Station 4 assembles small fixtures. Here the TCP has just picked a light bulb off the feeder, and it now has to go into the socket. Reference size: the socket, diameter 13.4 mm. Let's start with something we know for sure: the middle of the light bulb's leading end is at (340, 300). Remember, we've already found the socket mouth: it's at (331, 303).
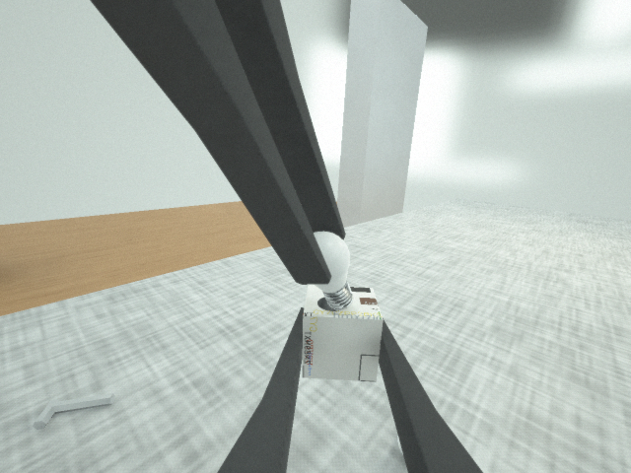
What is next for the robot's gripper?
Swing the light bulb's tail end 19° to the right and 20° away from the viewer, pivoting on its leading end. Shift the light bulb 4.0 mm to the left and 1.4 mm away from the viewer. Then slide it straight in.

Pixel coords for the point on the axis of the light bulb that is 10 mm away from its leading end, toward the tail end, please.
(334, 285)

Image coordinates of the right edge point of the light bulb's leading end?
(353, 298)

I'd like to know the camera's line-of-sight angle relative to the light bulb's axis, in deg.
44°

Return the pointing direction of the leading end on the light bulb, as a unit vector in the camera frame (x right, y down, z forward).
[0.34, 0.78, 0.53]

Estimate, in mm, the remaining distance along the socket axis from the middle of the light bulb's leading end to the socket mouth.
2.7 mm

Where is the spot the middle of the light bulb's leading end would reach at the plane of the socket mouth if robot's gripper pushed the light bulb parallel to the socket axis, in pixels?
(340, 305)

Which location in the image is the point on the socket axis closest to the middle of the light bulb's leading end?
(332, 298)

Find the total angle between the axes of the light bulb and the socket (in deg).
28°
